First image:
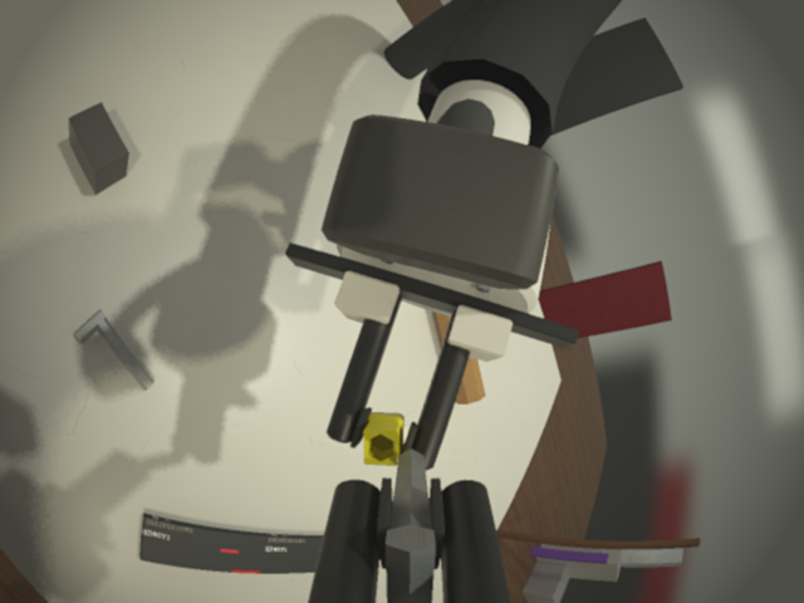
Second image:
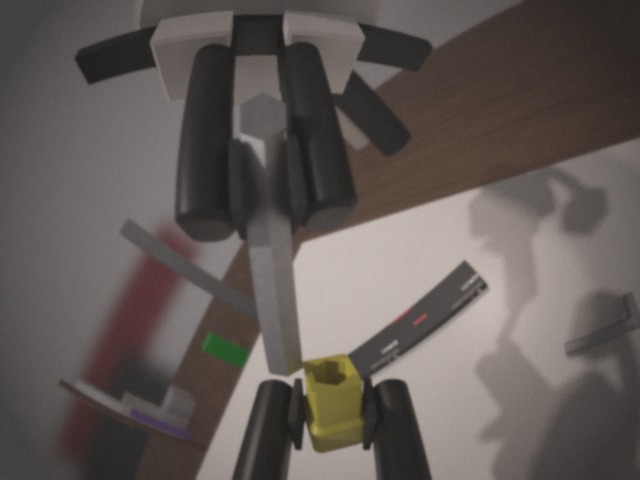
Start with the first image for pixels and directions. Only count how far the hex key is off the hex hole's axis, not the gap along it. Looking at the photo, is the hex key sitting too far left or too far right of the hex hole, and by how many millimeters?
Too far right, 10.6 mm

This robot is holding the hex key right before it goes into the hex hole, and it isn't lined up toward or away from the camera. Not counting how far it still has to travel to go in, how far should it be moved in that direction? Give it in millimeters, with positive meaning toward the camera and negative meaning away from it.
+3.0 mm

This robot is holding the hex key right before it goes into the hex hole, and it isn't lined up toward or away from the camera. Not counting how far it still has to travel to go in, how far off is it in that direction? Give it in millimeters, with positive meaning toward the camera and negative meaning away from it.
-3.0 mm
